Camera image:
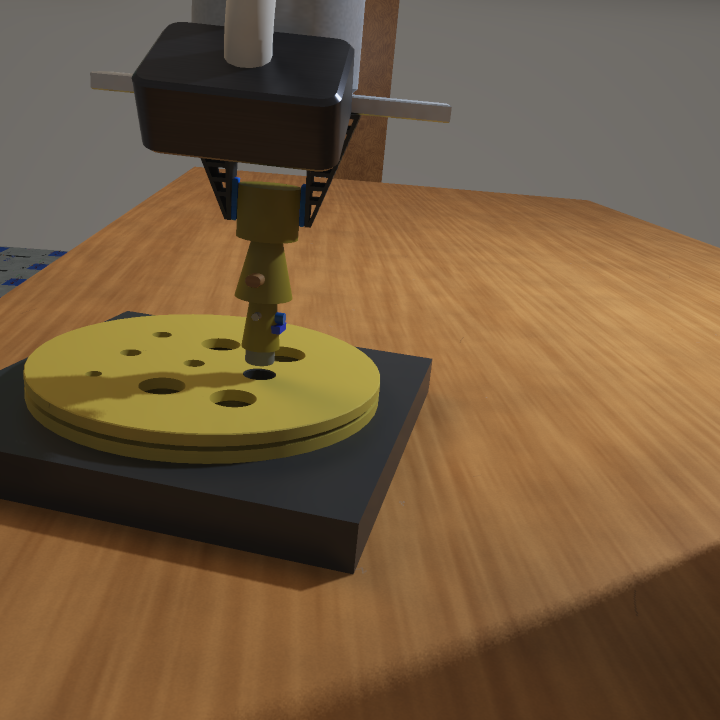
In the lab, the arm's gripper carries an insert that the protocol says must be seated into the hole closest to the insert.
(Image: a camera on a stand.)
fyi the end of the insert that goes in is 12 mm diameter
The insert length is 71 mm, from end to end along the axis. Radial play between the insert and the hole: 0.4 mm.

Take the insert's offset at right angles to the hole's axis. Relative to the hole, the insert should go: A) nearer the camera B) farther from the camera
B
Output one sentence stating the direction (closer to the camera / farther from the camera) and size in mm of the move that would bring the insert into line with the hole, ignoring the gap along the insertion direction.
Move it 3 mm farther from the camera.
